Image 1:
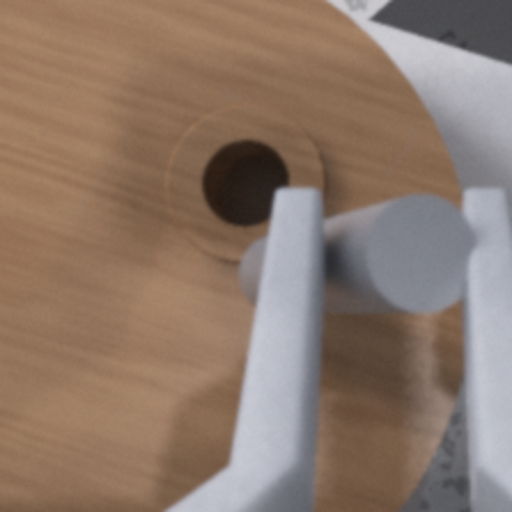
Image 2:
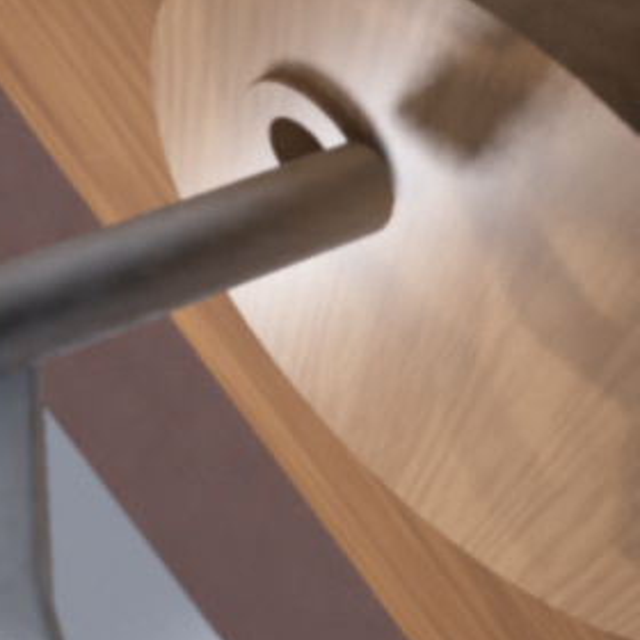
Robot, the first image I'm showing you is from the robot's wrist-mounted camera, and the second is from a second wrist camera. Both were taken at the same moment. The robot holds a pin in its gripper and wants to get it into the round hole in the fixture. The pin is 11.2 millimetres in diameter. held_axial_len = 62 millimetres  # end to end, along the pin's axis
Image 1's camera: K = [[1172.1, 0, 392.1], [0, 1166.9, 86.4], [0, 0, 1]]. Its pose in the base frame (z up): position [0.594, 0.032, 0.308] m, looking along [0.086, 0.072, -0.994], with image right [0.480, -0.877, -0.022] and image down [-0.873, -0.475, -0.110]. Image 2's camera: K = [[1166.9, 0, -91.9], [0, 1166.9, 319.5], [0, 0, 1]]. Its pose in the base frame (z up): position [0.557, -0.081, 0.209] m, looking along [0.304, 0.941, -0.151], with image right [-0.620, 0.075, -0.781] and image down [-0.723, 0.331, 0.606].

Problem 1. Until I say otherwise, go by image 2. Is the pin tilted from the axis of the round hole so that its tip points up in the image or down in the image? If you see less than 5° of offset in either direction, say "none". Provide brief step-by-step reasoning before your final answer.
Tip at (357, 188)
30 mm back along its center line: (142, 268)
If it were straight, that would be at (152, 333)
The difference has a component of 59.0 px up in the image
At about 9.1 px/mm, that's 59.0 / 9.1 = 6.5 mm
Its tail end leans asin(6.5 / 30) = 13° that way, so its tip points down in the image
Answer: down
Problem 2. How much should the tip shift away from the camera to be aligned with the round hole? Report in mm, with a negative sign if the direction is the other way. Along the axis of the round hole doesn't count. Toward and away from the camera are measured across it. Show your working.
Tip at (357, 188), round hole at (303, 160)
Gap along the axis ≈ 3.1 mm
Pushed straight in, it lands at (378, 174)
Its miss has a component of 51.4 px closer to the camera
Scale that way ≈ 4.02 px/mm
Offset = 51.4 / 4.02 = 12.8 mm
Answer: 12.8
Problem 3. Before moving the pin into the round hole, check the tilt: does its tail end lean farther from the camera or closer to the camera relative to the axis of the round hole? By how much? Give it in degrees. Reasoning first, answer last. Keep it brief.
If it were straight, the pin would be seen about 63° from end-on
It's seen about 50° from end-on
Its tail end leans 63 - 50 = 13° closer to the camera, so its tip points farther from the camera
Answer: 13° closer
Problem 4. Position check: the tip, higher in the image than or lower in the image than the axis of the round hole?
lower
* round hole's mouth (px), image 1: (245, 183)
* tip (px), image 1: (277, 273)
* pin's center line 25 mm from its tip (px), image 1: (322, 267)
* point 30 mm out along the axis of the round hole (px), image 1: (215, 159)
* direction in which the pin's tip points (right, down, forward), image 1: [-0.31, 0.18, 0.93]
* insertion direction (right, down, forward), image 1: [0.00, 0.18, 0.98]
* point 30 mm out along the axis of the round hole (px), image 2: (115, 290)
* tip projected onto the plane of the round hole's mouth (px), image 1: (279, 274)
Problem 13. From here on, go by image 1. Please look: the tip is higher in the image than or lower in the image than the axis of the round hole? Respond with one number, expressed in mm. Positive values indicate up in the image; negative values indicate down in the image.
-13.4
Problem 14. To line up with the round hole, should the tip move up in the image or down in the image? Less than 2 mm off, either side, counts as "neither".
up
